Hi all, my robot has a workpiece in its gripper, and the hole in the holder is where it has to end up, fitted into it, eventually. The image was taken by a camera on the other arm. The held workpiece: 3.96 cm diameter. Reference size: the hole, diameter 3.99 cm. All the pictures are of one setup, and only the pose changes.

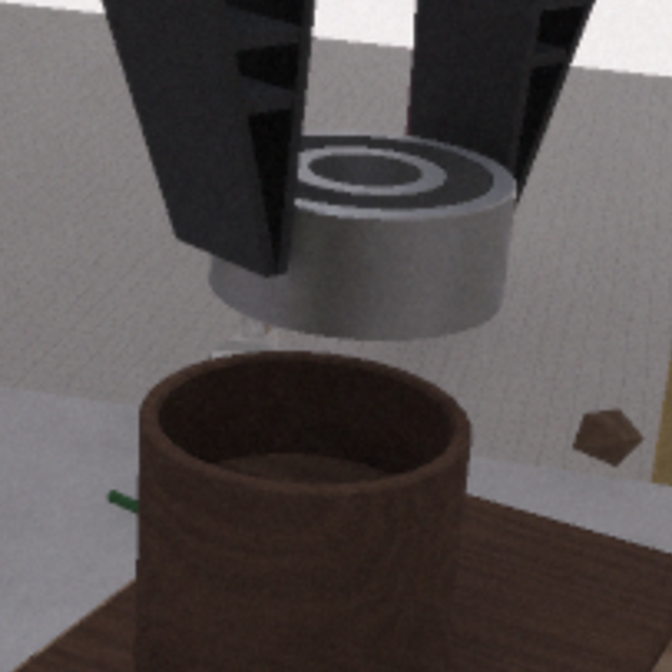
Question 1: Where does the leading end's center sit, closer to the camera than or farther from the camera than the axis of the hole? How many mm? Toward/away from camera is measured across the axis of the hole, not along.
farther, 4.4 mm
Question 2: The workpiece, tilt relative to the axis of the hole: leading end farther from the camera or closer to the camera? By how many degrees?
0°
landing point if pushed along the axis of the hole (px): (347, 403)

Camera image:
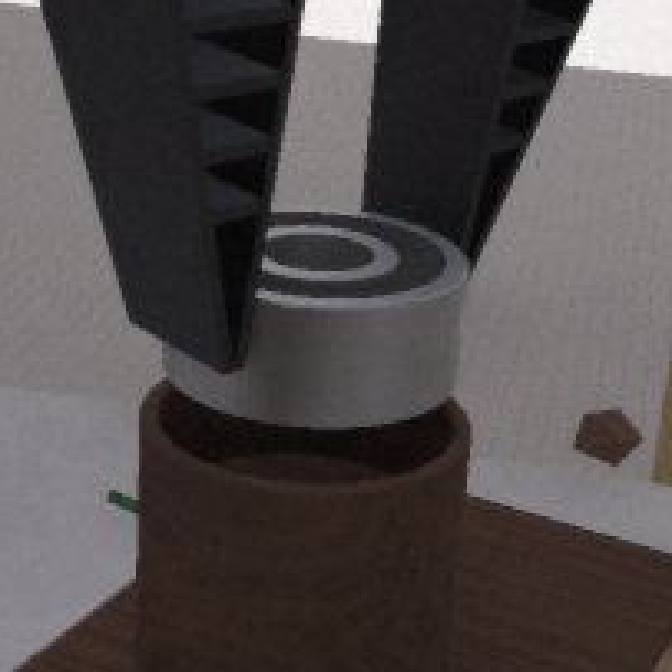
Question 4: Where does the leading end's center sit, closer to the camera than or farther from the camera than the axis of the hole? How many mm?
closer, 0.1 mm
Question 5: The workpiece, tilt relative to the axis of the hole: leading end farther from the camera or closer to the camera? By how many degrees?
0°
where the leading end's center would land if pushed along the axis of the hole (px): (306, 414)

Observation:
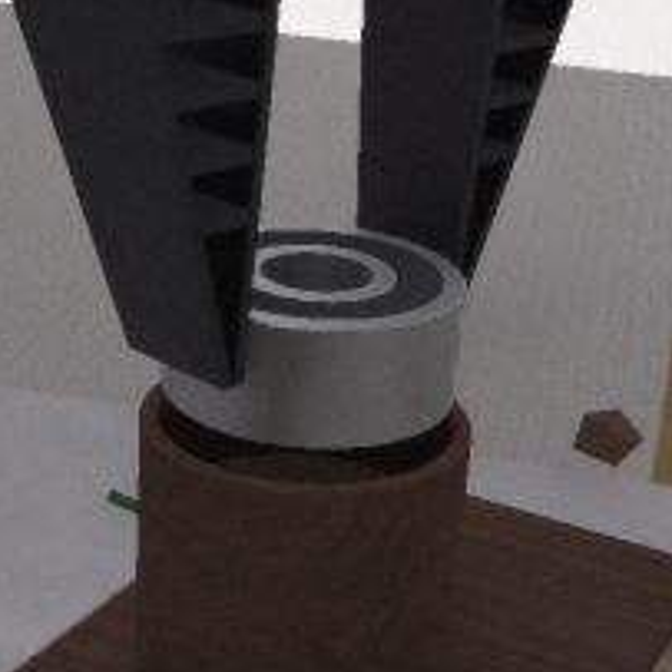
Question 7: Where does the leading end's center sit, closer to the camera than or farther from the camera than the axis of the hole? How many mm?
0.0 mm
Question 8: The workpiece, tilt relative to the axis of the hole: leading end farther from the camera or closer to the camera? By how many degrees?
0°
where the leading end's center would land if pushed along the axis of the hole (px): (306, 414)

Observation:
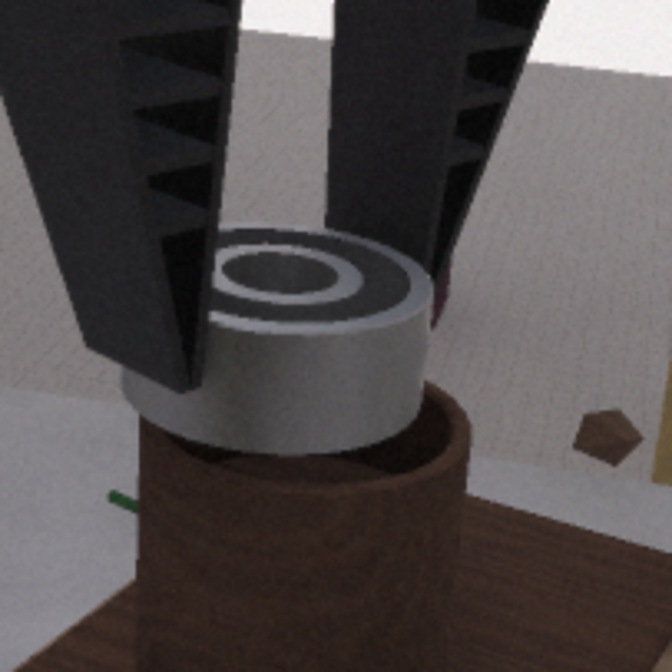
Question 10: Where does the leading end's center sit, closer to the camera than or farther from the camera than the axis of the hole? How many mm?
closer, 4.6 mm
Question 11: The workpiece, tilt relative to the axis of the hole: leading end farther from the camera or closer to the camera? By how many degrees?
farther, 1°
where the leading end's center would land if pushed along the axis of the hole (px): (269, 426)

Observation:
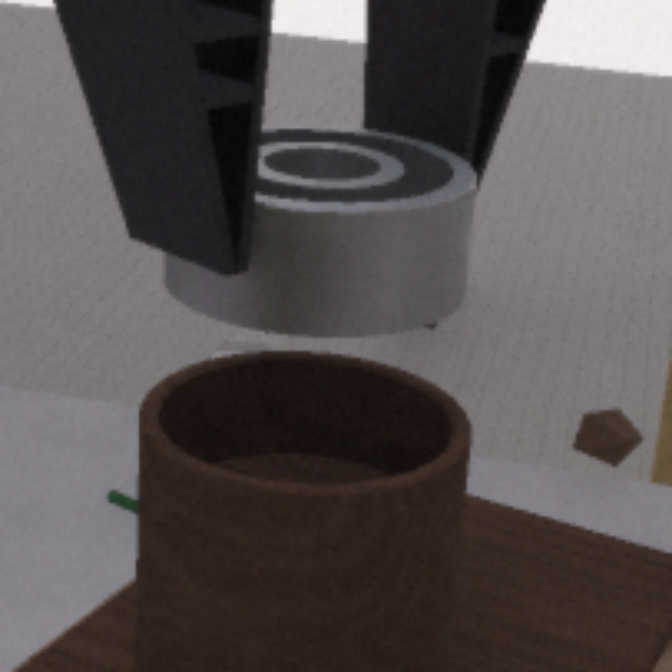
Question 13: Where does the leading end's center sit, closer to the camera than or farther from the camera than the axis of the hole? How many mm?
farther, 0.1 mm
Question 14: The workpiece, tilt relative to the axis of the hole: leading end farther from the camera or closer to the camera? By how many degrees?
0°
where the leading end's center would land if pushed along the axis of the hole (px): (306, 413)

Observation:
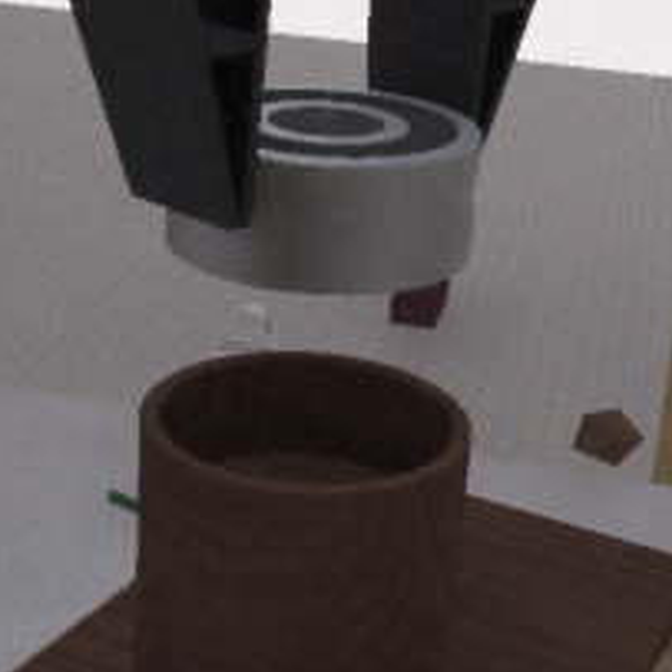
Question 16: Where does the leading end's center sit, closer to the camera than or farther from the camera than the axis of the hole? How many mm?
closer, 0.1 mm
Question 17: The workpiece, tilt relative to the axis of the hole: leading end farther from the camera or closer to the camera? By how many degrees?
0°
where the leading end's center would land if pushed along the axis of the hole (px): (307, 414)

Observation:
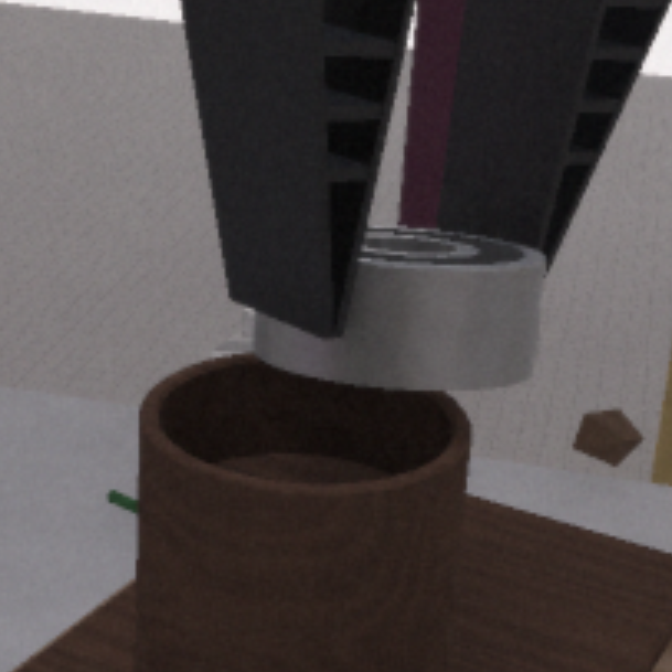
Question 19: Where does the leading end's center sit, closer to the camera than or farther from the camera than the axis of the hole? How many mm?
farther, 9.4 mm
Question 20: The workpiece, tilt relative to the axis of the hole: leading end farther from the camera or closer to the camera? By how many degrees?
closer, 11°
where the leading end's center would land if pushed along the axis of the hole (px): (390, 392)

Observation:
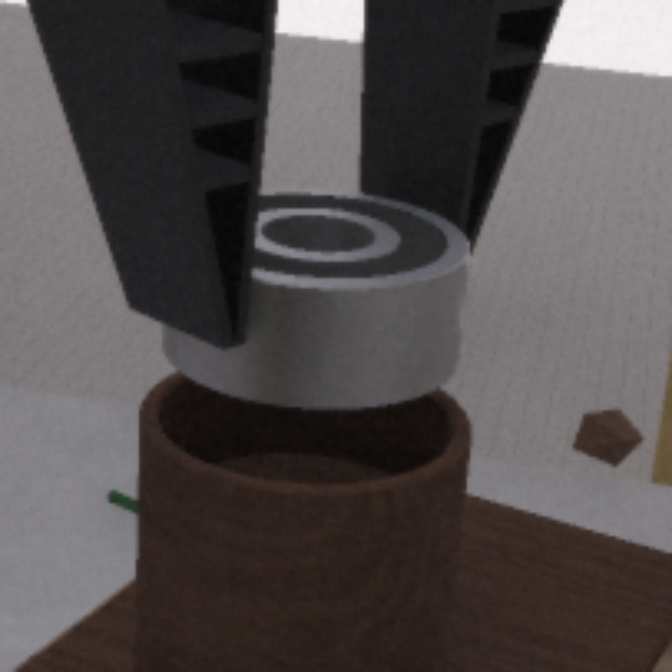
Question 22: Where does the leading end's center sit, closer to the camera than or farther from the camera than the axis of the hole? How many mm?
0.0 mm
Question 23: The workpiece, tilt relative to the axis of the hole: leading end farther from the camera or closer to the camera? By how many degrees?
0°
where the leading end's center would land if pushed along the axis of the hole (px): (306, 414)
